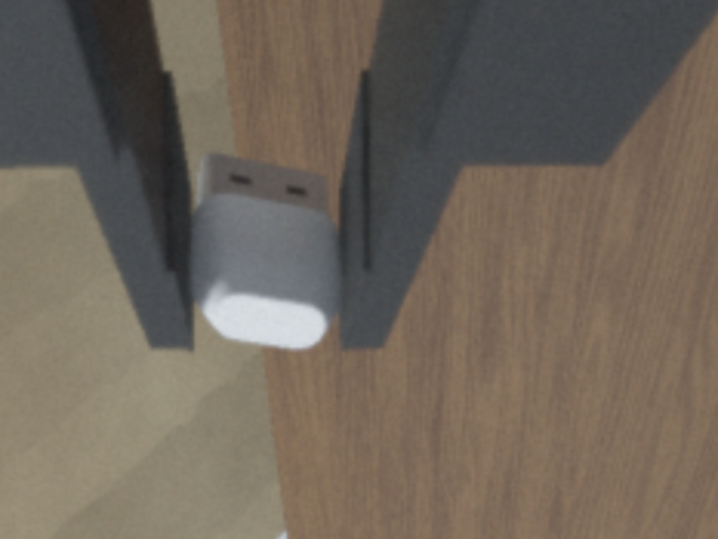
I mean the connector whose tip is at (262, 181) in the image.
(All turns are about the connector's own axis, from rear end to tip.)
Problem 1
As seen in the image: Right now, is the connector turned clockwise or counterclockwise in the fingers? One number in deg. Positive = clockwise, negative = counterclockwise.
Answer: +13

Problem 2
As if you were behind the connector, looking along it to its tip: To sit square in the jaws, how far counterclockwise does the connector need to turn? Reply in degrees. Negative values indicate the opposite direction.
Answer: +13

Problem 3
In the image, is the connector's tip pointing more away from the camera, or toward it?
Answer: away
